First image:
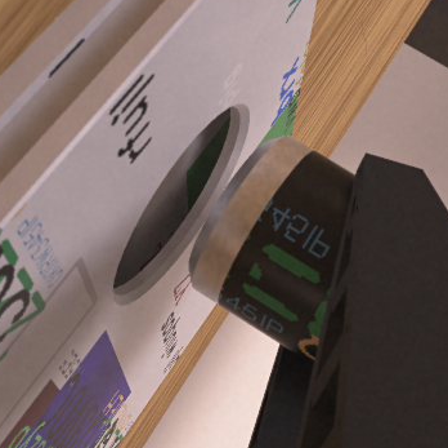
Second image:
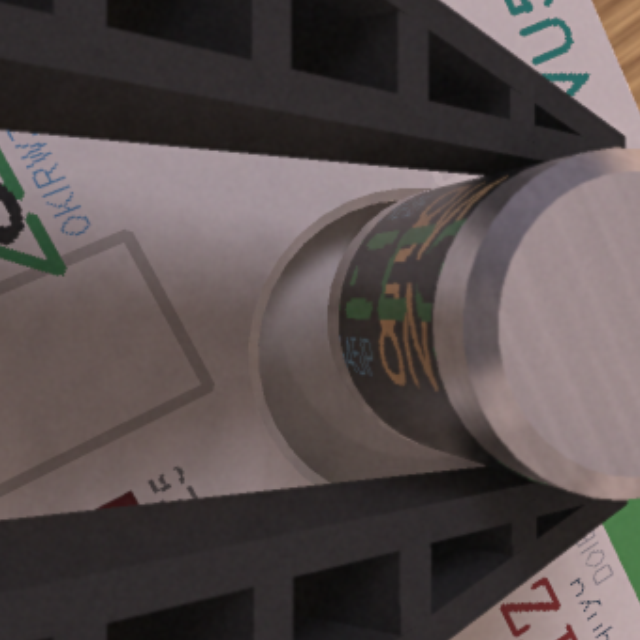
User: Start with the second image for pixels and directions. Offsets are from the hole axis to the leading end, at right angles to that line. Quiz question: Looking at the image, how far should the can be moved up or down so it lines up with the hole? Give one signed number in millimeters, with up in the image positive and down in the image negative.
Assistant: -3.9 mm
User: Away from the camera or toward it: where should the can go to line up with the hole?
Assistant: Toward it
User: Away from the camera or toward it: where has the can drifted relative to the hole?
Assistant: Away from it
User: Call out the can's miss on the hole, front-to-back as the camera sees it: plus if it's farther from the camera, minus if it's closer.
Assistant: +1.2 mm
